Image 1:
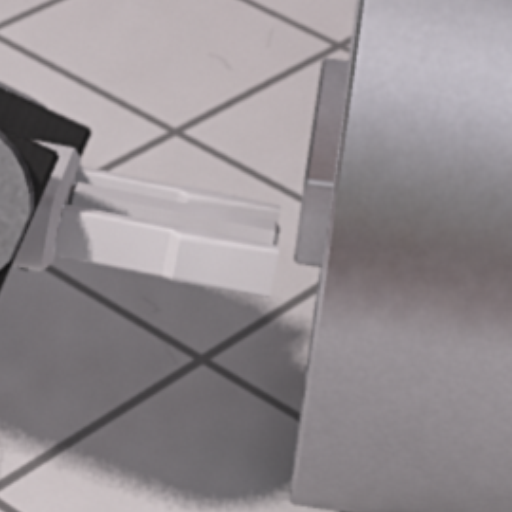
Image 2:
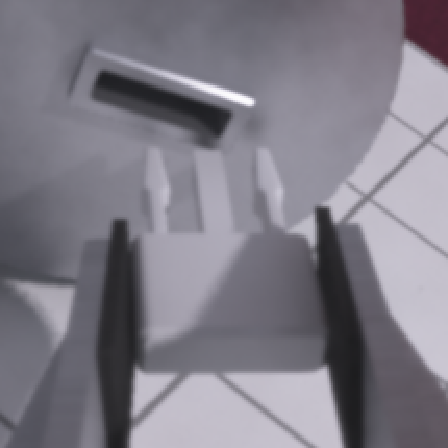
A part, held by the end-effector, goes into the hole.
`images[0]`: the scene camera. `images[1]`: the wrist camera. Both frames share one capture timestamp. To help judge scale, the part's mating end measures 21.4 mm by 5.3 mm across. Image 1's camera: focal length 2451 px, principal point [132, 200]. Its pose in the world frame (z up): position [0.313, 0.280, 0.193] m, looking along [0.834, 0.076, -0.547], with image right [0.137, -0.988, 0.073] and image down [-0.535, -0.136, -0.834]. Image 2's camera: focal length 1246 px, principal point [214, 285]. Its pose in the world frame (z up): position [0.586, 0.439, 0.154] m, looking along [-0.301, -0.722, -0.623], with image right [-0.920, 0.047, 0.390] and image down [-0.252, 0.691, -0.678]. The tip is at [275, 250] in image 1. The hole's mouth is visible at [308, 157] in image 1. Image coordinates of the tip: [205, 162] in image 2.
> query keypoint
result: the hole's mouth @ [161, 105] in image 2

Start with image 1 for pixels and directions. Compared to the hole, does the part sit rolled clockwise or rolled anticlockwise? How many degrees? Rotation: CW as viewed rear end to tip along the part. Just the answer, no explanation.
Anticlockwise, 19°
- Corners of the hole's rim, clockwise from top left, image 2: [100, 68], [235, 111], [220, 140], [87, 98]
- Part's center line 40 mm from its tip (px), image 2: [231, 332]
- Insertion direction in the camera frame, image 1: [0.99, 0.14, -0.08]
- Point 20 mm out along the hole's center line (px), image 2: [164, 188]
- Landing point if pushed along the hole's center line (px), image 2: [205, 153]
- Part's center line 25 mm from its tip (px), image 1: [49, 205]
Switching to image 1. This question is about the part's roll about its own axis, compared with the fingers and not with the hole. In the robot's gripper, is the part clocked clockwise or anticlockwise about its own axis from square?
Clockwise
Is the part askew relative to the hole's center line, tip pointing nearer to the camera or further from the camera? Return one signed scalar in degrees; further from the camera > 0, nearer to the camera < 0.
3
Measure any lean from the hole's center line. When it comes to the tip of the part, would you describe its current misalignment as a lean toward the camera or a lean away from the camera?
Away
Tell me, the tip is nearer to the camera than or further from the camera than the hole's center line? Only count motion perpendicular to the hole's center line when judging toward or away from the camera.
Nearer
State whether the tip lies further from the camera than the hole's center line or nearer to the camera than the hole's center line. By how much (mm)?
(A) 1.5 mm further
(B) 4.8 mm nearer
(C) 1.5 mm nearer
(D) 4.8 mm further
B
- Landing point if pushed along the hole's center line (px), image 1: [294, 253]
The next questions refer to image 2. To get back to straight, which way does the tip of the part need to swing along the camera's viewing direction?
Toward the camera
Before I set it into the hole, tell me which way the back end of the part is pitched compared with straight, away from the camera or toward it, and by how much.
Toward the camera by 4°
